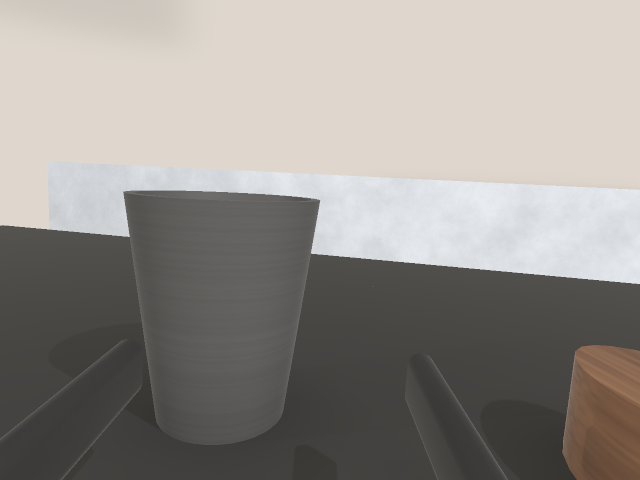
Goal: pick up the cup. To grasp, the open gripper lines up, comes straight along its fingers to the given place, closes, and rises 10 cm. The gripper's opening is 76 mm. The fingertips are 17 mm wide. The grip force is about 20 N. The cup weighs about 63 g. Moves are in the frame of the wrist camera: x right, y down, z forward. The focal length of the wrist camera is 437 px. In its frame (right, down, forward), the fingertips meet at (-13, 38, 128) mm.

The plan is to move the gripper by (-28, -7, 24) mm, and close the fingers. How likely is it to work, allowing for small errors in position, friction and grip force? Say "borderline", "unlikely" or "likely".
unlikely

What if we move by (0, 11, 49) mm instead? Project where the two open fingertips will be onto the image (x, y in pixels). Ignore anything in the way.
(193, 357) and (381, 366)
